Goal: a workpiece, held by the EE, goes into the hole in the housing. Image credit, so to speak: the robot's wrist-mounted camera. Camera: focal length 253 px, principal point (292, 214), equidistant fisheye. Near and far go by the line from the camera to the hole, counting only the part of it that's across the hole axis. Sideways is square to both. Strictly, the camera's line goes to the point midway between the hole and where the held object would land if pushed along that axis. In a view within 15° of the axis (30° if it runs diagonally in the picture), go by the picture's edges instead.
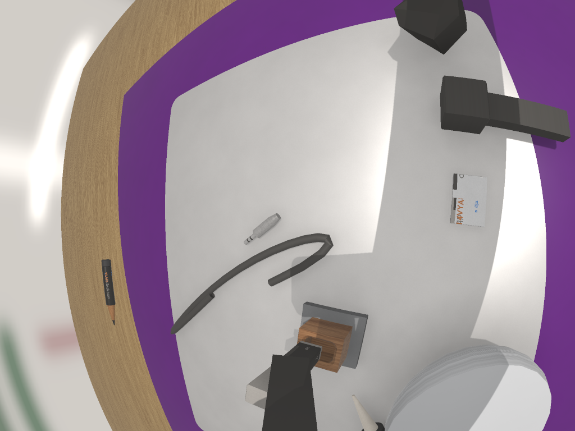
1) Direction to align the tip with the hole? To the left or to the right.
right
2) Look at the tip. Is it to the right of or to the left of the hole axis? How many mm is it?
4.2 mm left
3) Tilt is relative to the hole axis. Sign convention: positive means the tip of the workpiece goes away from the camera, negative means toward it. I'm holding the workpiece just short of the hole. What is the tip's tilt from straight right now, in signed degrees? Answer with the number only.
7
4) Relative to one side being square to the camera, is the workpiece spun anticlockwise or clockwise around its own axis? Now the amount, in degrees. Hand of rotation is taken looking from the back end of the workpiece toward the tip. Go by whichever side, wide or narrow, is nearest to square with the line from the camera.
28° anticlockwise
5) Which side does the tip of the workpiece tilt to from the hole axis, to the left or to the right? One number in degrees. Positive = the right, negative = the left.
0
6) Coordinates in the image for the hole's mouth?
(317, 351)
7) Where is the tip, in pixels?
(310, 350)
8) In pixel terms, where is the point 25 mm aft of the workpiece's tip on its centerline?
(295, 365)
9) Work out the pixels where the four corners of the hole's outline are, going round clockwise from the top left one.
(304, 336), (335, 345), (331, 365), (301, 356)
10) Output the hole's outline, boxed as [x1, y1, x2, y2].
[301, 336, 335, 365]
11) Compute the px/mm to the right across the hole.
1.5
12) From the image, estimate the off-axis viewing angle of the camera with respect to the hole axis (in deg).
34
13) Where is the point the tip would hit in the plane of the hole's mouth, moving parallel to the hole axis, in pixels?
(311, 348)
